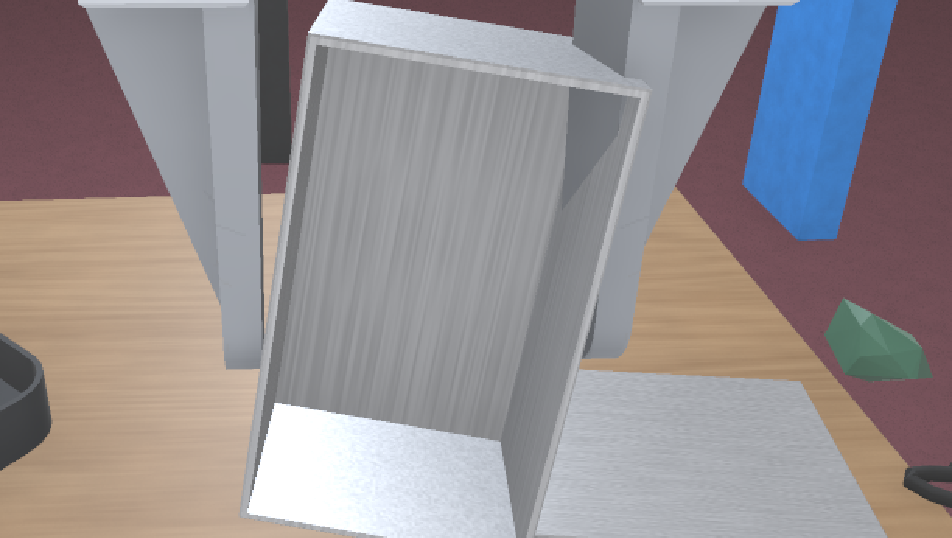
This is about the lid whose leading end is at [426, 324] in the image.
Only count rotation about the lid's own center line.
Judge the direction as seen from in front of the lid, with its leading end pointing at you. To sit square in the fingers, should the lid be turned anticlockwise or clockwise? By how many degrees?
9° anticlockwise

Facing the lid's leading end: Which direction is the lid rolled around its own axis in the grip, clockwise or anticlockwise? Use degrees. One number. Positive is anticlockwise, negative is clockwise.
-9

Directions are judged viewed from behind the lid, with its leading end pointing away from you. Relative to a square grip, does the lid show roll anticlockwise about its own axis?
yes

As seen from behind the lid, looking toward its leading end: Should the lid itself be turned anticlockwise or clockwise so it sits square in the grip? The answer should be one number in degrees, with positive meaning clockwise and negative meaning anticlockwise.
9
